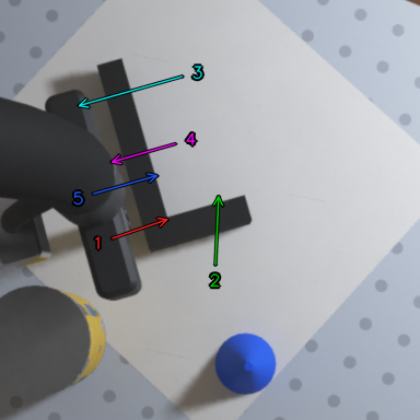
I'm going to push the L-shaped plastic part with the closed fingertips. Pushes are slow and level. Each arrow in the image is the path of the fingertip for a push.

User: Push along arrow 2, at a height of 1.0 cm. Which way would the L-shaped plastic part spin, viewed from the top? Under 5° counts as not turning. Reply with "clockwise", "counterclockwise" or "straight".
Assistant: counterclockwise
